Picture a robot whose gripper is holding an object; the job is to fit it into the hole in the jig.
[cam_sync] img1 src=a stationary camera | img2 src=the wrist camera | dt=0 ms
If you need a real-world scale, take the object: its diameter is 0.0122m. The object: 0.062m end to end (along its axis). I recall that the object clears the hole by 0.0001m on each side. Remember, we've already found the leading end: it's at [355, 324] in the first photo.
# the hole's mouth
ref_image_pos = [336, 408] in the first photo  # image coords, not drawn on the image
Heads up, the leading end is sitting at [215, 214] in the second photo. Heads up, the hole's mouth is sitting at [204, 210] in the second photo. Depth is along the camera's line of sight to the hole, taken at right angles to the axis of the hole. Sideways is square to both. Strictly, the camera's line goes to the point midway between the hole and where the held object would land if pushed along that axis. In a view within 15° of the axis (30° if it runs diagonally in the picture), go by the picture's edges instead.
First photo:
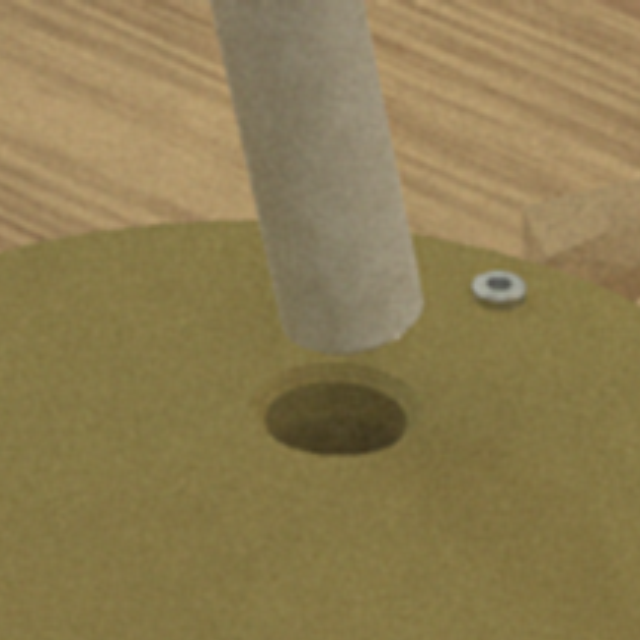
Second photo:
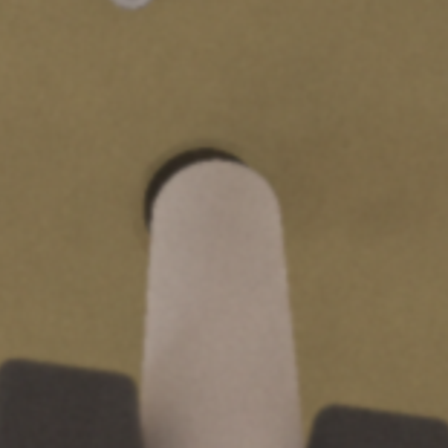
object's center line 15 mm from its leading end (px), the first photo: [322, 171]
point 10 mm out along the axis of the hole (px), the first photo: [338, 308]
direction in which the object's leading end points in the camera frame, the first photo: [0.15, 0.73, 0.66]
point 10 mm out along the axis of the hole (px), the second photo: [216, 236]
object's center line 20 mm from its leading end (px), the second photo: [217, 311]
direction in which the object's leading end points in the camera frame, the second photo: [0.09, -0.51, 0.86]
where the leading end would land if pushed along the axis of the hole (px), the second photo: [206, 194]
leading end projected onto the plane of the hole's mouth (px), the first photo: [352, 404]
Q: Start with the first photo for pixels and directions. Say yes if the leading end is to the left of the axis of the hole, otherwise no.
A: no
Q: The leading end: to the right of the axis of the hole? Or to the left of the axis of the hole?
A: right
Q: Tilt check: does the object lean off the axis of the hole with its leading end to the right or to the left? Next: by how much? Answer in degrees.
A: 12 degrees right
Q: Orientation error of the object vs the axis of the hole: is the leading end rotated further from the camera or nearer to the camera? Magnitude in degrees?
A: 0 degrees
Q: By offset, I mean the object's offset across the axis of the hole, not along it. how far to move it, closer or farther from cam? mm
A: closer, 0.8 mm
